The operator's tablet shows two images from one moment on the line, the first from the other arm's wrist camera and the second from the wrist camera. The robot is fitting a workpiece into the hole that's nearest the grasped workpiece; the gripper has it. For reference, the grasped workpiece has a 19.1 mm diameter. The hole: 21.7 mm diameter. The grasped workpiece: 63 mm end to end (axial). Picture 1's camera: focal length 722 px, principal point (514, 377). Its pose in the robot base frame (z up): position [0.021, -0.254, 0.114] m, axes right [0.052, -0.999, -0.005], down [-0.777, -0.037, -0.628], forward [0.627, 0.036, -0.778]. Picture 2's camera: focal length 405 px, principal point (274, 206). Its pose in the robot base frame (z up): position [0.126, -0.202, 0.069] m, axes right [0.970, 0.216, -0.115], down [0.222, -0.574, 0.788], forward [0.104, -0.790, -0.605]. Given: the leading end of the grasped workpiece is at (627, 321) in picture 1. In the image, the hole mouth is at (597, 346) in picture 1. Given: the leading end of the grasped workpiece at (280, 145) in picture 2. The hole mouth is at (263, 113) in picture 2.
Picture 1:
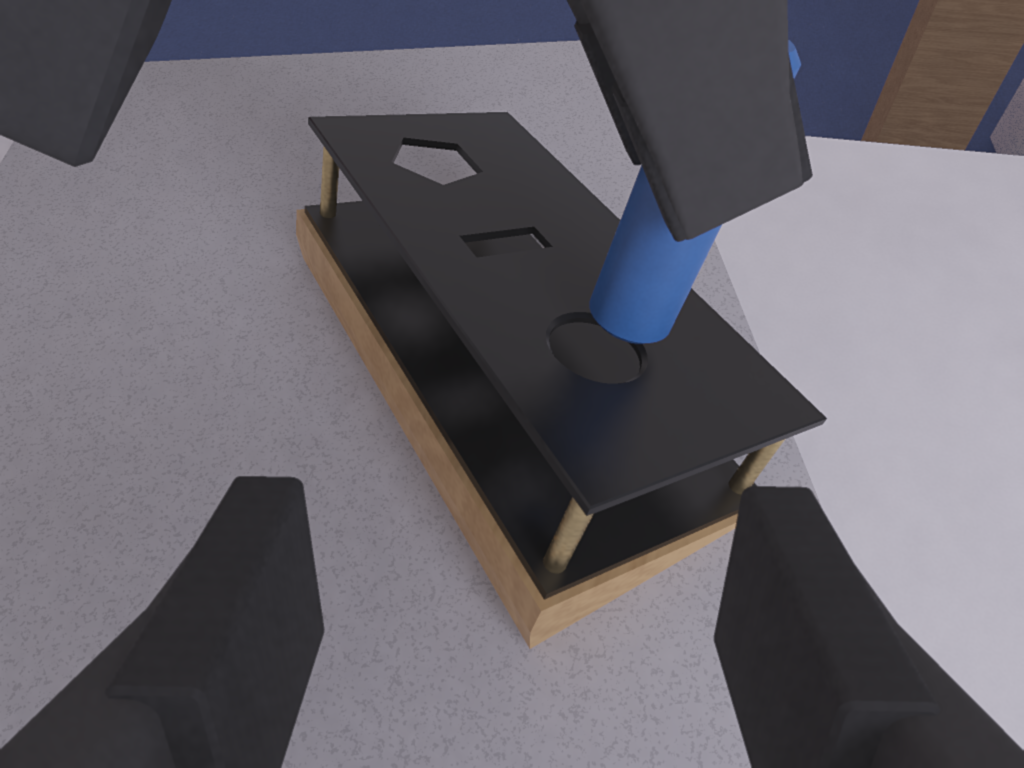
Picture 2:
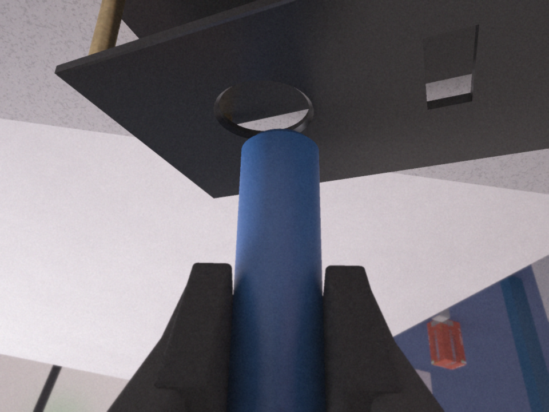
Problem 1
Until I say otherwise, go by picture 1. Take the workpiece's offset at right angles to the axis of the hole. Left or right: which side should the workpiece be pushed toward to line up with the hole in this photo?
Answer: left
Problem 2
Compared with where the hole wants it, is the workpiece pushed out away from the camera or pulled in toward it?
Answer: Pushed out
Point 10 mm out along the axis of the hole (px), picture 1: (611, 311)
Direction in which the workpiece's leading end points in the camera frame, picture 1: [-0.23, 0.71, 0.67]
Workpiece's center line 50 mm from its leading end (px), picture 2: (276, 360)
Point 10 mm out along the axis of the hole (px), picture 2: (262, 150)
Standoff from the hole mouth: 4 mm
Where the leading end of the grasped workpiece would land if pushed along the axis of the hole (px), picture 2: (280, 130)
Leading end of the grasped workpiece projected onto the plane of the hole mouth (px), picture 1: (620, 335)
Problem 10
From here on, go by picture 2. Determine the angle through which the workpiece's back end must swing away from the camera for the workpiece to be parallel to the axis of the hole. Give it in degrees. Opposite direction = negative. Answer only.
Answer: 0
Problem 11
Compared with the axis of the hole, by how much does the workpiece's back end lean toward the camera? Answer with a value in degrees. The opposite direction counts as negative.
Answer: 0
